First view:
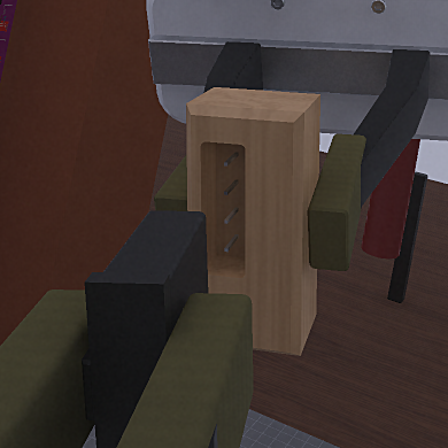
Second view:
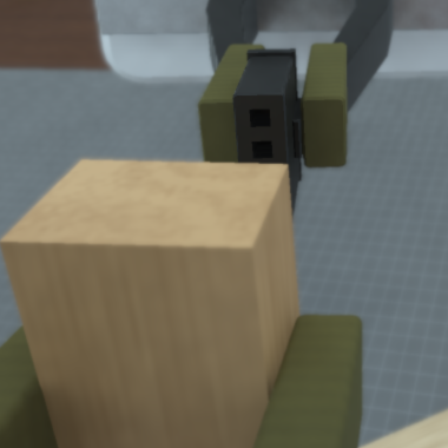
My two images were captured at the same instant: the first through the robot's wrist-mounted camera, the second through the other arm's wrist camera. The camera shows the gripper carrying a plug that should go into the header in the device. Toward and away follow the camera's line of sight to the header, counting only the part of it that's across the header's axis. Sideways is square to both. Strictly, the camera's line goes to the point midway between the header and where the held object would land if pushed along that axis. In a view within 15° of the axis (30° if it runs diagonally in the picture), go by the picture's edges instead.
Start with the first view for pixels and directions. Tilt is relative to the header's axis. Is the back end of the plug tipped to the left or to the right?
right

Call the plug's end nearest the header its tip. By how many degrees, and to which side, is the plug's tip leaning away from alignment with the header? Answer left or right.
7.6 degrees, left

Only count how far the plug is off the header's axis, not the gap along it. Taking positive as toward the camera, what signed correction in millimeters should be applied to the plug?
-3.2 mm

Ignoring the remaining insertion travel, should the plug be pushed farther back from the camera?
Yes.

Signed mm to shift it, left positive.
3.6 mm

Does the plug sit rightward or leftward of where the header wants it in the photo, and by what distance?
Rightward, 3.6 mm
